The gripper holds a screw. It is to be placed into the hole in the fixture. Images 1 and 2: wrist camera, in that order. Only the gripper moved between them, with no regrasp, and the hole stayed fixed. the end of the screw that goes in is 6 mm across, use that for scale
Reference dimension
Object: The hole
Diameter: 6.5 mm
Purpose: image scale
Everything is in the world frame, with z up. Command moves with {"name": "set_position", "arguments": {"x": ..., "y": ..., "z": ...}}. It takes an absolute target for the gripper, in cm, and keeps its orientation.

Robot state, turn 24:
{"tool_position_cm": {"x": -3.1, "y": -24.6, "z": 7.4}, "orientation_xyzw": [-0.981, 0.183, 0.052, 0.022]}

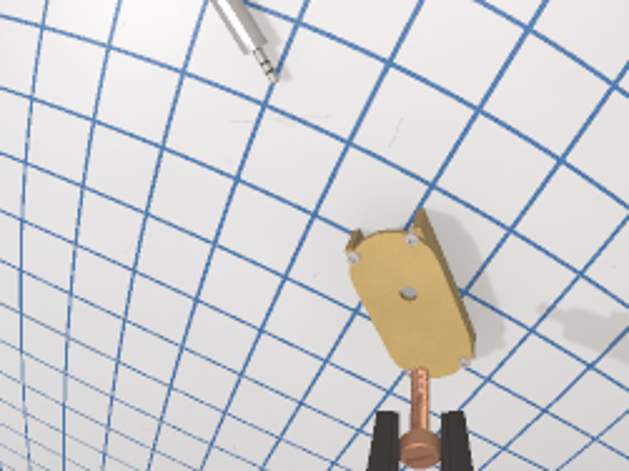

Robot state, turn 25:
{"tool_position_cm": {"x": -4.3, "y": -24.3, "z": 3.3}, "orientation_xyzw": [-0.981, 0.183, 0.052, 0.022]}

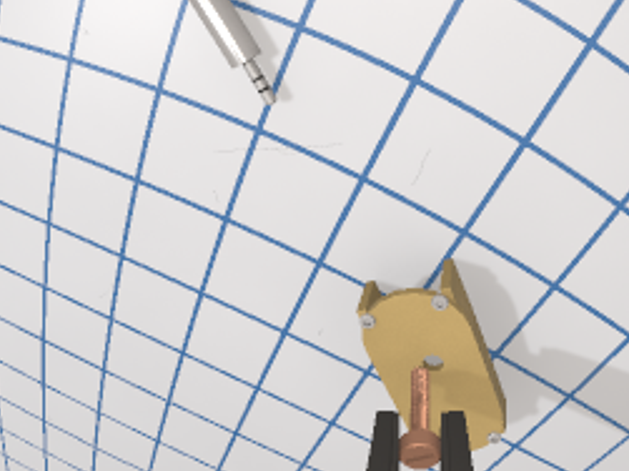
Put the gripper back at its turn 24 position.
{"name": "set_position", "arguments": {"x": -3.1, "y": -24.6, "z": 7.4}}

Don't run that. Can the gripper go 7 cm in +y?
{"name": "set_position", "arguments": {"x": -4.3, "y": -17.3, "z": 3.3}}
